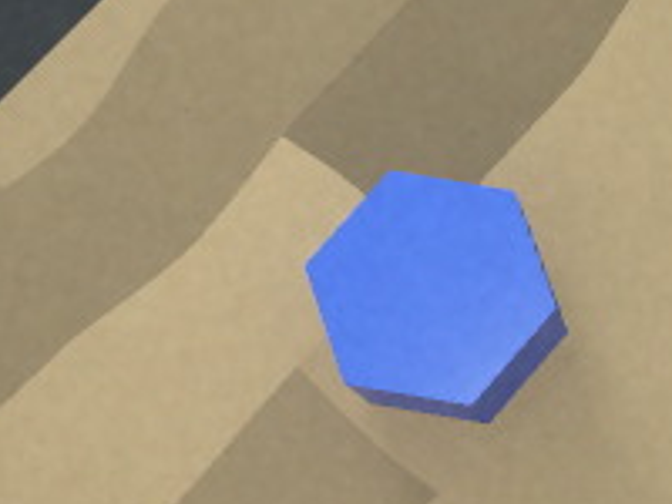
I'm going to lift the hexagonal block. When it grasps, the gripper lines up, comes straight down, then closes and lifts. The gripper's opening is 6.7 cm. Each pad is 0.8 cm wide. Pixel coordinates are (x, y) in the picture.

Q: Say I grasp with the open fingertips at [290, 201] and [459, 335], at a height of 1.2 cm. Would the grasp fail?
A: Yes.
